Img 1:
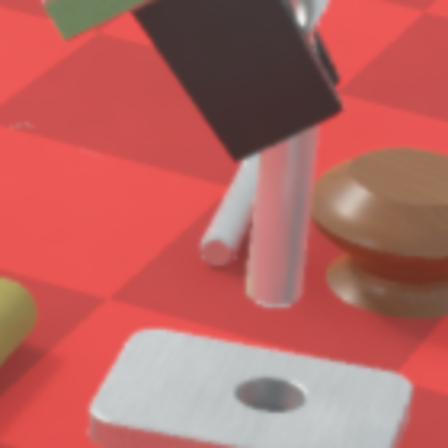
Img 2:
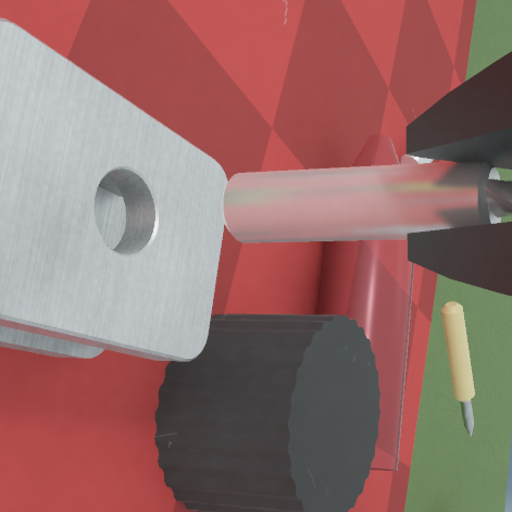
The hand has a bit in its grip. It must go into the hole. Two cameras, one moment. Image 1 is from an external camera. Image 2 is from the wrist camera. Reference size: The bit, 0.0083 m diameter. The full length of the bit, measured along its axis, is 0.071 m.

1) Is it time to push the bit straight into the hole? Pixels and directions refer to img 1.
No. Shift the bit 1 mm to the right. Then slide it straight in.
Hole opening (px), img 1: [270, 393]
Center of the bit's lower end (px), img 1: [273, 297]
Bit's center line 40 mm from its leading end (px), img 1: [298, 51]
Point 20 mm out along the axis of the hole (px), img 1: [283, 277]
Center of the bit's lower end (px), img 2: [237, 208]
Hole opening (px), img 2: [128, 211]
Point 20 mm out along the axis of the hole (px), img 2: [267, 207]
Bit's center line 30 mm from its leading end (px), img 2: [479, 199]
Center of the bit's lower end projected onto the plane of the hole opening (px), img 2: [121, 212]
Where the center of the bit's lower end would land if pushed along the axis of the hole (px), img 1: [263, 393]
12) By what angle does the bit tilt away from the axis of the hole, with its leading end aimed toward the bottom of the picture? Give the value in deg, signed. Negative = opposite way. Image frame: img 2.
0
